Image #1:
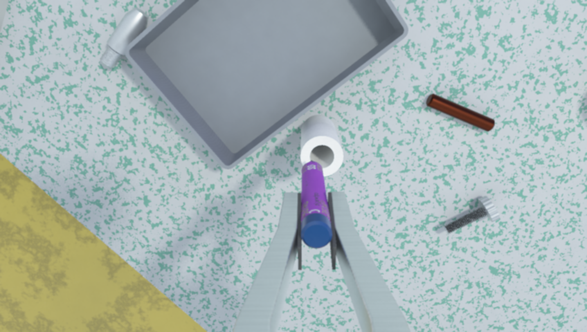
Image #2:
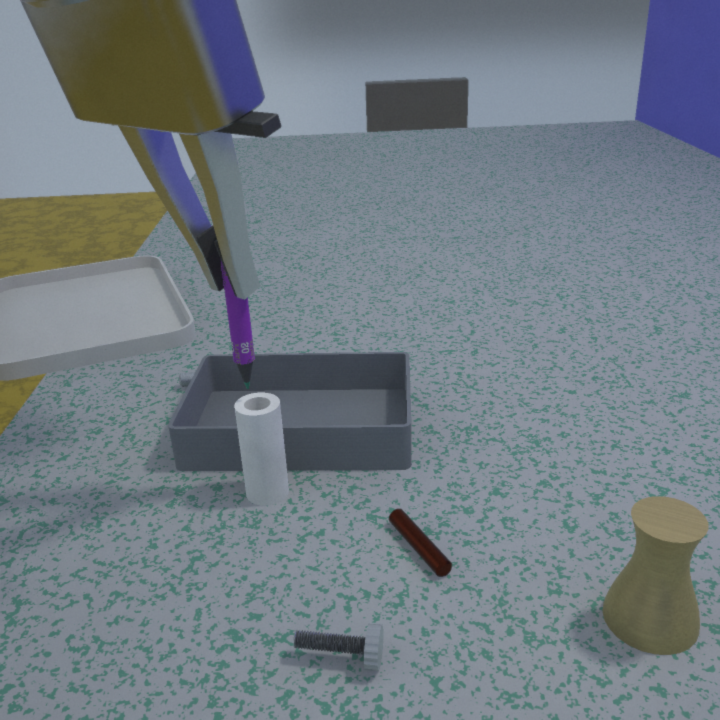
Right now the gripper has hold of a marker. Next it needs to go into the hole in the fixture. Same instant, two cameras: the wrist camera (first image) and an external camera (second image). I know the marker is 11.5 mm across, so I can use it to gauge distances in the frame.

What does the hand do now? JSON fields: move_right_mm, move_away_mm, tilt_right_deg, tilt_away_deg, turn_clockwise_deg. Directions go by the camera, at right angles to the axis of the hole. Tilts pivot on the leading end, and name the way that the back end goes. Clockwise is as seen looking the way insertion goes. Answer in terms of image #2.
{"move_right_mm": 4.1, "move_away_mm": -4.8, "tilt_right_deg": 0, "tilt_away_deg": 0, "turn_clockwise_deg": 0}

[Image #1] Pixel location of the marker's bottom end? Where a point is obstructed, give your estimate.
[311, 160]

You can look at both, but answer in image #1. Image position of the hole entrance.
[321, 156]

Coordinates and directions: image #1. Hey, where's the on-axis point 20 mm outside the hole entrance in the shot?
[323, 167]

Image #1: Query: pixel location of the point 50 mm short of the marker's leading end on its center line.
[313, 194]

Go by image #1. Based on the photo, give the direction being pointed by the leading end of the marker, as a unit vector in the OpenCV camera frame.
[0.02, -0.32, 0.95]

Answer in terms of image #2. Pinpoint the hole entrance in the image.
[257, 403]

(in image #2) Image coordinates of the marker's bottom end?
[247, 388]

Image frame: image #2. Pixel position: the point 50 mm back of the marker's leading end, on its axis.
[237, 304]

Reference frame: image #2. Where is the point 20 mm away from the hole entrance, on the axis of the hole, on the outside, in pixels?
[253, 371]

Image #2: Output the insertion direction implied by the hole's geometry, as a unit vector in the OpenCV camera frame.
[0.04, 0.89, 0.46]

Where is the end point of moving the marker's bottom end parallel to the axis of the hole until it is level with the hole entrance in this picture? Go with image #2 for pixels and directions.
[249, 400]

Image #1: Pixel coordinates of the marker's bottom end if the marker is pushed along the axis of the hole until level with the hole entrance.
[311, 156]

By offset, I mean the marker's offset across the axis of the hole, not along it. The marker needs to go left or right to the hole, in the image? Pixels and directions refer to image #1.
Right
